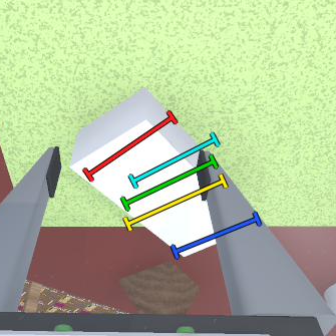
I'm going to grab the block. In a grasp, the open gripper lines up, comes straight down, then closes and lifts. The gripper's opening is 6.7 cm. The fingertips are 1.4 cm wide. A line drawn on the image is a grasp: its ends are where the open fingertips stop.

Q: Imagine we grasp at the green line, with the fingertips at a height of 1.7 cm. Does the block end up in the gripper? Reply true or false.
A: true
